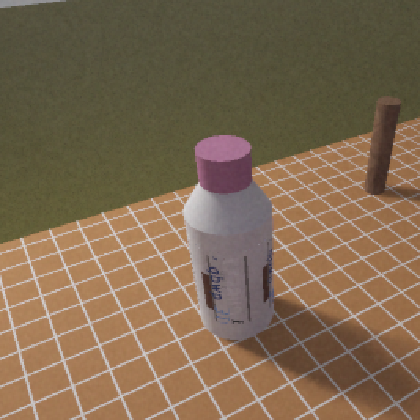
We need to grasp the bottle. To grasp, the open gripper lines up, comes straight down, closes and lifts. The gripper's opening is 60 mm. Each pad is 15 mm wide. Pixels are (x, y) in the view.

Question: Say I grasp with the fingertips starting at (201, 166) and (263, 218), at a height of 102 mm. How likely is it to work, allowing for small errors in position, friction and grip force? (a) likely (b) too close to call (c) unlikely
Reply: a
